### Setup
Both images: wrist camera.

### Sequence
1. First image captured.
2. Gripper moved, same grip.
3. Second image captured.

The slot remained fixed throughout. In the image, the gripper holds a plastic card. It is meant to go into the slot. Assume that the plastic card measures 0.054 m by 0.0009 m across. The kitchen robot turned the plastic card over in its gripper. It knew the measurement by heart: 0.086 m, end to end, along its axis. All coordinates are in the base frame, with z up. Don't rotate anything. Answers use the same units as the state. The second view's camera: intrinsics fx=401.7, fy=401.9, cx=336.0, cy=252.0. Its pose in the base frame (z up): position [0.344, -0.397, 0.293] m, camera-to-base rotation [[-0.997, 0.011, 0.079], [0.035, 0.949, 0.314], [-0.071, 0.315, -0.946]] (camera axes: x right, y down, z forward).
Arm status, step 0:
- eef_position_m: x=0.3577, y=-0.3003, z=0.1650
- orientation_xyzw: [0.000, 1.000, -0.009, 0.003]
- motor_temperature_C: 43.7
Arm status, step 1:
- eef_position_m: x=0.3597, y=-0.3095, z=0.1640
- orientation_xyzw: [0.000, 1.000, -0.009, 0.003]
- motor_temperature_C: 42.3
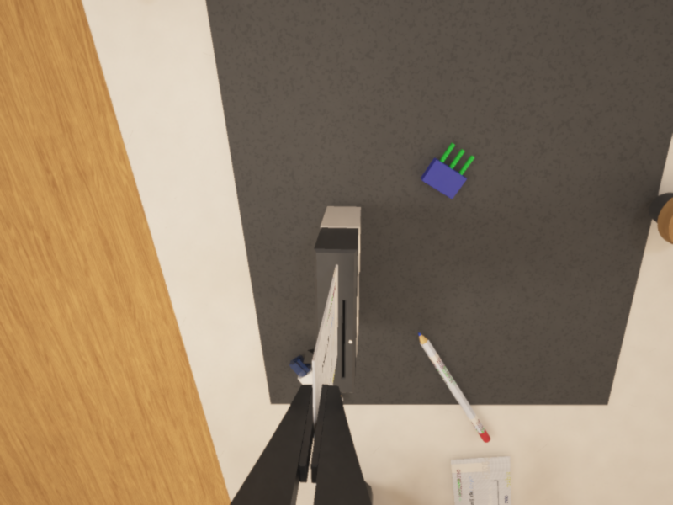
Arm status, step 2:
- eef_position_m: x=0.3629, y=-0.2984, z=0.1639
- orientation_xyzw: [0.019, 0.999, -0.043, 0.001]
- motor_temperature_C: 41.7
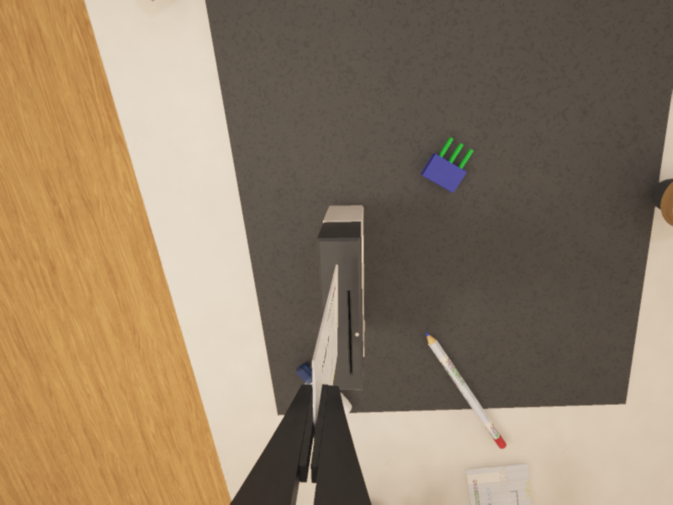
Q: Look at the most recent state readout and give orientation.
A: [0.019, 0.999, -0.043, 0.001]

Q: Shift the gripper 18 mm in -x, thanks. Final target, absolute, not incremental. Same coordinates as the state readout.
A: x=0.3449, y=-0.2984, z=0.1639
